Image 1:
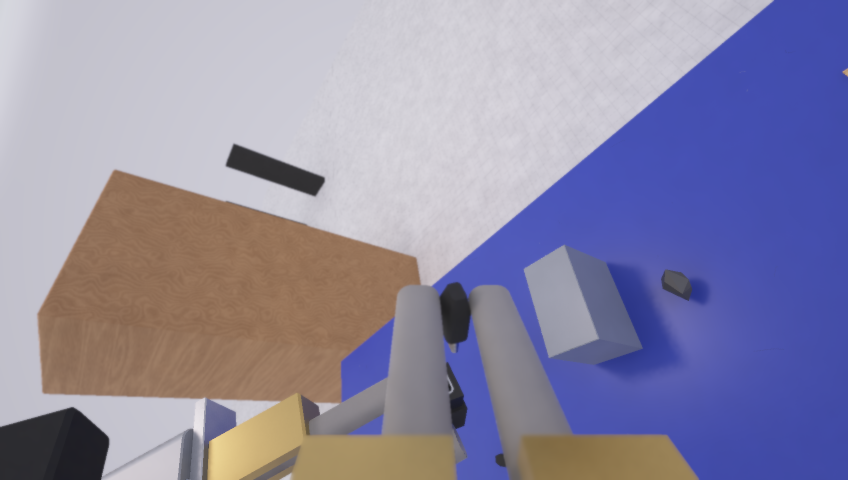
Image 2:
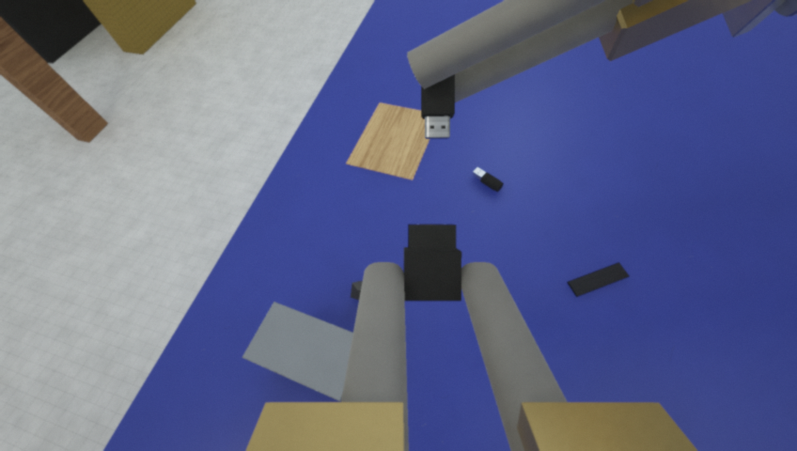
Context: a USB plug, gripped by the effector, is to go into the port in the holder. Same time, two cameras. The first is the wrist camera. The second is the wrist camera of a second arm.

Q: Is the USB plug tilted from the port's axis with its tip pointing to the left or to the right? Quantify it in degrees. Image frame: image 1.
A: 0°

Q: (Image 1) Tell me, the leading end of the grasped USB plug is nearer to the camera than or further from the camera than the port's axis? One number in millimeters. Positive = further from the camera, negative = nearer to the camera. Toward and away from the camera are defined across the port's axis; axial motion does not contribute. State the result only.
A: -1.7

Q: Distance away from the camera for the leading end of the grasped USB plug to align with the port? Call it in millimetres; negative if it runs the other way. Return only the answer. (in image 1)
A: 1.7

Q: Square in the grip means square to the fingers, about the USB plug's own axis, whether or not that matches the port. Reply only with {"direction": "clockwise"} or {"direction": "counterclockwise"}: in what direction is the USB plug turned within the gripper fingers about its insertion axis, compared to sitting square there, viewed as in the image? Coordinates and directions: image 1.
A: {"direction": "counterclockwise"}

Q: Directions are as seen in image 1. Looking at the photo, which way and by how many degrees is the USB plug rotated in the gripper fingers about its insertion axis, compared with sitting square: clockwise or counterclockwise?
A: counterclockwise, 17°

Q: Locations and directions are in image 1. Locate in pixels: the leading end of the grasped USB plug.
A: (451, 343)

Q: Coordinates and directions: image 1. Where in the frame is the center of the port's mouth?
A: (444, 381)

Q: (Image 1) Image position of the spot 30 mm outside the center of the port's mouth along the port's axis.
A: (449, 334)

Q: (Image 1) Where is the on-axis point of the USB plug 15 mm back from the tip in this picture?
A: (454, 314)

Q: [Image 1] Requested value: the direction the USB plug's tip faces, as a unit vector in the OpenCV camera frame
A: [-0.01, 0.77, 0.64]

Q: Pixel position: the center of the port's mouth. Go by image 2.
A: (431, 224)

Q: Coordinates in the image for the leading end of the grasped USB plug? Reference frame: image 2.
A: (437, 138)

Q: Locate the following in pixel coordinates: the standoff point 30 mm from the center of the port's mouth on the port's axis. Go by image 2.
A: (431, 132)

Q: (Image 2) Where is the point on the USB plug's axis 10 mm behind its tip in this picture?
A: (437, 107)

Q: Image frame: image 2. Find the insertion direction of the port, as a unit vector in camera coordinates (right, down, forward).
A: [0.00, 1.00, 0.03]

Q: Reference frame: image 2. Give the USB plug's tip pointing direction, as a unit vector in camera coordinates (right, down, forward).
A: [0.00, 1.00, 0.03]

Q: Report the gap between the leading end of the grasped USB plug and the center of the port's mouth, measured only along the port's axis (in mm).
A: 28.1

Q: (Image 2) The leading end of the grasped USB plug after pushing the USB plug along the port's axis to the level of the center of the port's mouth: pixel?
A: (437, 224)

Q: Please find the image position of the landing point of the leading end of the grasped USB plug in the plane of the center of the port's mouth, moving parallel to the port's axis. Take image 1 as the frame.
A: (447, 386)
